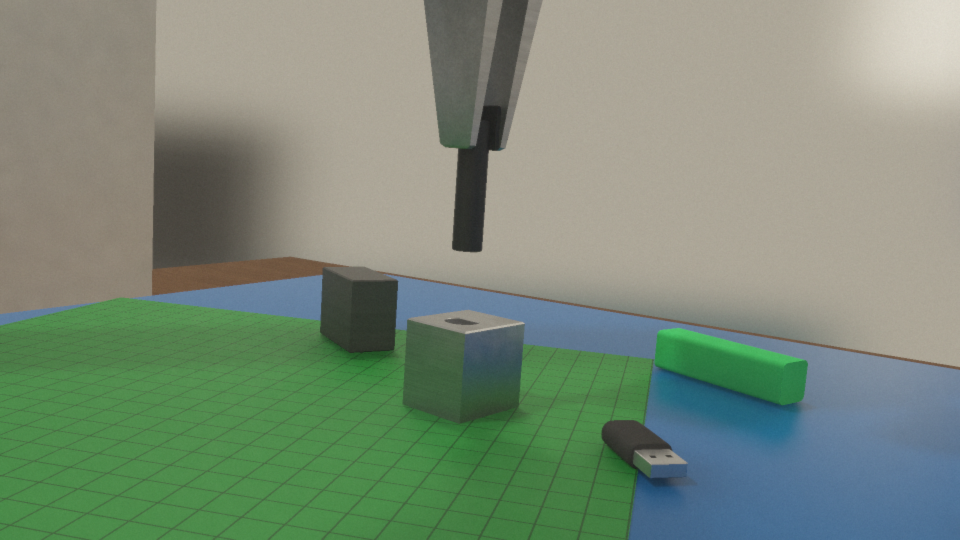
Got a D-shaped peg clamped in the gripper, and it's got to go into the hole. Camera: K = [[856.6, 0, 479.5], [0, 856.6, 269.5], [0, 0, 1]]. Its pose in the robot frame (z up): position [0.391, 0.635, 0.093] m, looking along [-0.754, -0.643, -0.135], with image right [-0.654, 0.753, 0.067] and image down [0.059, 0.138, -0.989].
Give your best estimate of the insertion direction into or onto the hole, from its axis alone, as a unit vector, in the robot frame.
[0.00, 0.00, -1.00]
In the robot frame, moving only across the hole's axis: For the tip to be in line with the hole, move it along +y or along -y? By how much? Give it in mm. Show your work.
Move right ≈ -0.1 mm, along [-0.66, 0.75, 0.00]
Move to the far side ≈ 0.5 mm, along [-0.75, -0.66, 0.00]
y: -0.1 × 0.75 + 0.5 × -0.66 = -0.4 mm
Answer: 0.4 mm -y
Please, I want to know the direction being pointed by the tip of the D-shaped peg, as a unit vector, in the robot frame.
[0.00, 0.00, -1.00]
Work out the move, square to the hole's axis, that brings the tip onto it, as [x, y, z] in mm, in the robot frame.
[-0.3, -0.4, 0.0]
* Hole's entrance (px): [462, 321]
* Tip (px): [466, 250]
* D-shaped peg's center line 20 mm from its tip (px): [470, 194]
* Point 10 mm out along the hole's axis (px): [463, 294]
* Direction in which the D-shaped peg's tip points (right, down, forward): [-0.07, 0.99, 0.13]
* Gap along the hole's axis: 25.9 mm
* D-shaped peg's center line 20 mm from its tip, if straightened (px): [470, 194]
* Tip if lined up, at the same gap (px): [466, 250]
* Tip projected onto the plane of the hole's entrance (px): [462, 321]
